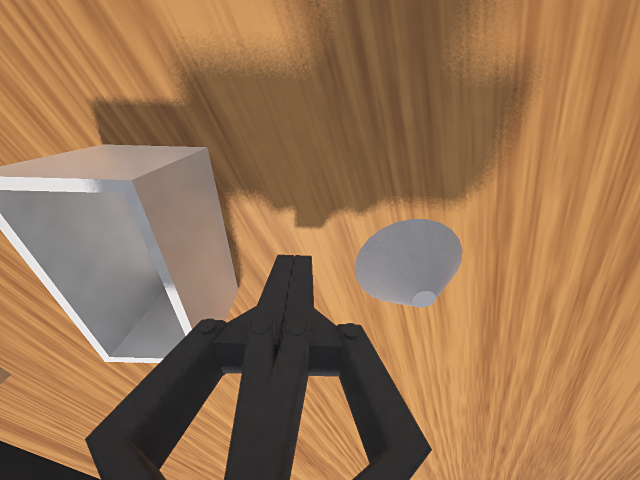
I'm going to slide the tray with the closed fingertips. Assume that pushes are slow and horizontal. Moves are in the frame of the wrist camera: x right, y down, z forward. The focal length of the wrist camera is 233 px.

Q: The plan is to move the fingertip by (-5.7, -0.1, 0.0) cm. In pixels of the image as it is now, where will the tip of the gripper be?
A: (169, 266)

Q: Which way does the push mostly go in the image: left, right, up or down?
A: left

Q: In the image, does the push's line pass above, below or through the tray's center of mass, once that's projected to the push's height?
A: Through it

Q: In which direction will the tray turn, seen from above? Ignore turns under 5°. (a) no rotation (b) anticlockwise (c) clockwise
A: a

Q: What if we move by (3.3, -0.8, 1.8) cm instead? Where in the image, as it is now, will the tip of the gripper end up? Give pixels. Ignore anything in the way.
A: (361, 250)

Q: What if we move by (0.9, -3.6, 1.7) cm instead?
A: (314, 196)

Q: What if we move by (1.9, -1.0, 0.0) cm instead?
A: (336, 245)
